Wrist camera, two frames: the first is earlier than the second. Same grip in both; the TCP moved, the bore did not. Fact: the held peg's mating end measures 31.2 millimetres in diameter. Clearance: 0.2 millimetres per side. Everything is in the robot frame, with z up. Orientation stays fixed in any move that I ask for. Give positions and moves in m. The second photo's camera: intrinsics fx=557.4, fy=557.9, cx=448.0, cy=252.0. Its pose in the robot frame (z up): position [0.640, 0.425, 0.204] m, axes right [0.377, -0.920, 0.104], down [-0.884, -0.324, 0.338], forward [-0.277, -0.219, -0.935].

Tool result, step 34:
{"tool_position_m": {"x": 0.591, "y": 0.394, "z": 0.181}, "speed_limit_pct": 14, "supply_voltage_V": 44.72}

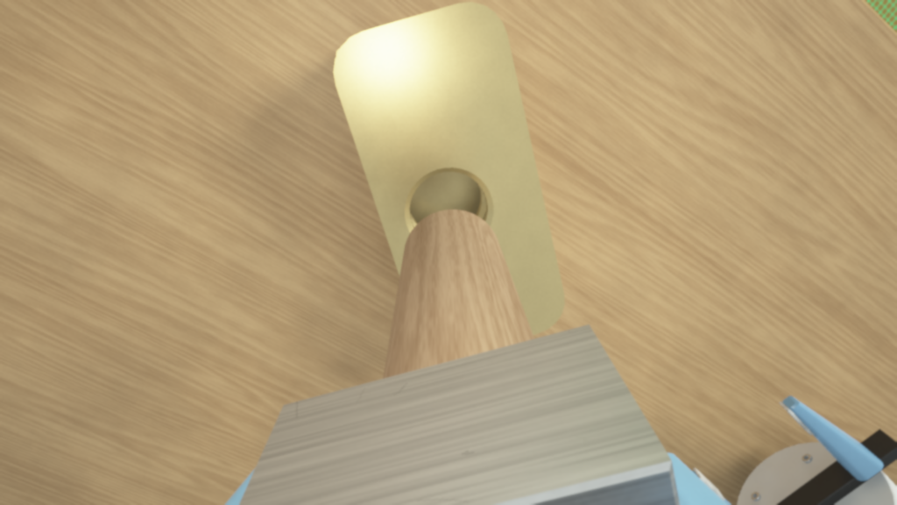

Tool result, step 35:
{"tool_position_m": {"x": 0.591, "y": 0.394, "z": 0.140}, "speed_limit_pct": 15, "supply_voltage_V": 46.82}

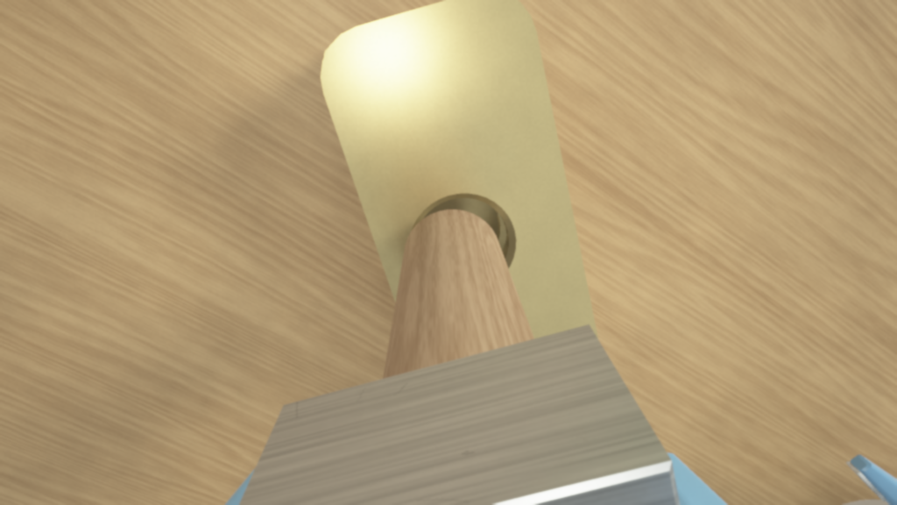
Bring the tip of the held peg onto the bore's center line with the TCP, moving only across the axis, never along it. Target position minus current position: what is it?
{"x": 0.004, "y": -0.003, "z": 0.000}
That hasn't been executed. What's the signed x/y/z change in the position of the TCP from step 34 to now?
{"x": 0.000, "y": 0.000, "z": -0.041}
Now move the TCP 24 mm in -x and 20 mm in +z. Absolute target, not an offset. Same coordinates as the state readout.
{"x": 0.567, "y": 0.394, "z": 0.160}
